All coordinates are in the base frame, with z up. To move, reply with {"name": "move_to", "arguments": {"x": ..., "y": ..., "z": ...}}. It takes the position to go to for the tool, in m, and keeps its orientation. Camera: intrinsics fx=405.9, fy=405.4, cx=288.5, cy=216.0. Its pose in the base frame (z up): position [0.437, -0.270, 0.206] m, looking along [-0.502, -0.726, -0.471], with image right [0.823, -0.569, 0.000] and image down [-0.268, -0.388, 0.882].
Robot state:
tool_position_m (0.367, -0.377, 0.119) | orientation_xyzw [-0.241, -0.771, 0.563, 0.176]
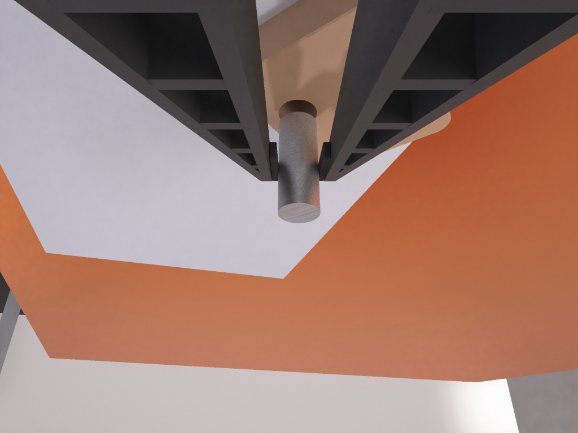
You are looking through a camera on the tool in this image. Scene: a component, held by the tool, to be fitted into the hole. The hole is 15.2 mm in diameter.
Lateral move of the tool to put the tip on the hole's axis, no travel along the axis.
{"name": "move_to", "arguments": {"x": 0.367, "y": -0.377, "z": 0.119}}

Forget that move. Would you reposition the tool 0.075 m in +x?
{"name": "move_to", "arguments": {"x": 0.442, "y": -0.377, "z": 0.119}}

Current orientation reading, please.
[-0.241, -0.771, 0.563, 0.176]
